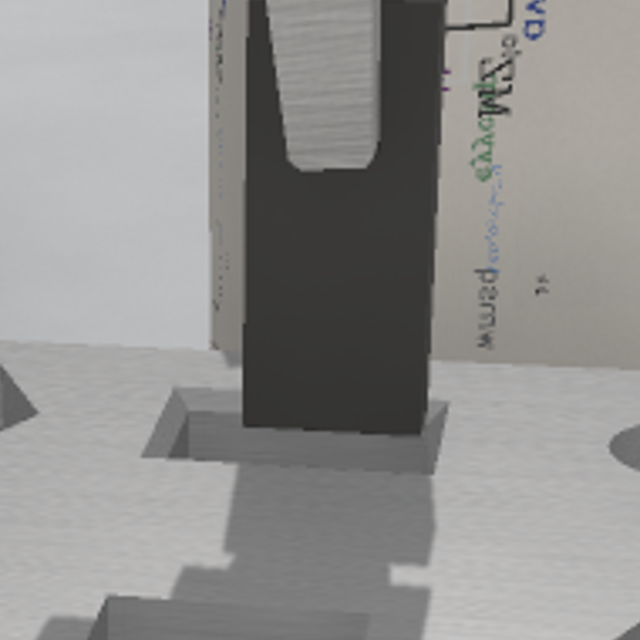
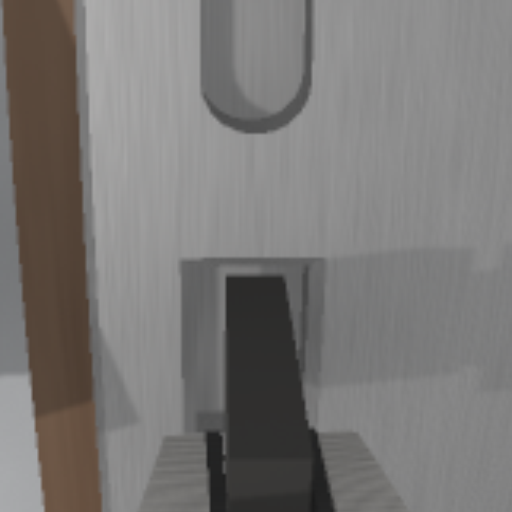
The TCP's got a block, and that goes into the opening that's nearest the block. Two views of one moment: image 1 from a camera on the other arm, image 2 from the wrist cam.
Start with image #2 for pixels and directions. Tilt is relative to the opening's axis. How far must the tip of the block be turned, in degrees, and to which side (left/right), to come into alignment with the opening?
3 degrees, left

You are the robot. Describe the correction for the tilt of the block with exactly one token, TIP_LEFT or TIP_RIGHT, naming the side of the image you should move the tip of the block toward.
TIP_LEFT

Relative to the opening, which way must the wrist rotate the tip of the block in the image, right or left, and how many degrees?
Left, 3 degrees

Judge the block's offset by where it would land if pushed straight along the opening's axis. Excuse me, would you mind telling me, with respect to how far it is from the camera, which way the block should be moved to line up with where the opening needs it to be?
Farther from the camera

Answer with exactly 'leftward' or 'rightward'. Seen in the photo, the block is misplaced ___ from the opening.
rightward
